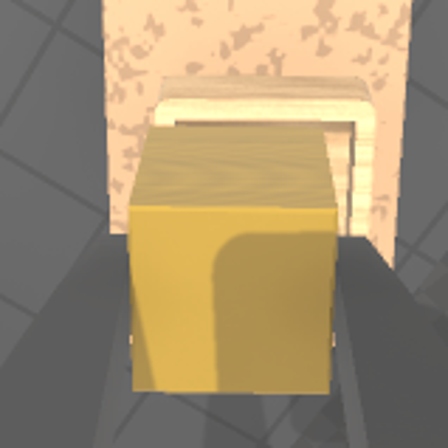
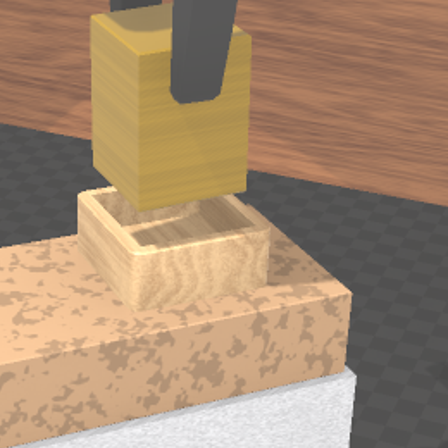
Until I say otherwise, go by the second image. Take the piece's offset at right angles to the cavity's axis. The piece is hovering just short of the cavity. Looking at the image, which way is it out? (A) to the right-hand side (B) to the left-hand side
B
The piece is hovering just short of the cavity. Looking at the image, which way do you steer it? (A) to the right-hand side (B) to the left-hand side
A
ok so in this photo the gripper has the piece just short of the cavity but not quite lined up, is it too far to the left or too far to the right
too far to the left
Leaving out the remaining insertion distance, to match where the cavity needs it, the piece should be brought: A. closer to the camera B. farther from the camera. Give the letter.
B
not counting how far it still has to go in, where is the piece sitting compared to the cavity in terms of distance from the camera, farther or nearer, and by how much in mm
nearer, 6 mm
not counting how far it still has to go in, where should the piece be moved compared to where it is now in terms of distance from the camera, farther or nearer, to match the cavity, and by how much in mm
farther, 6 mm
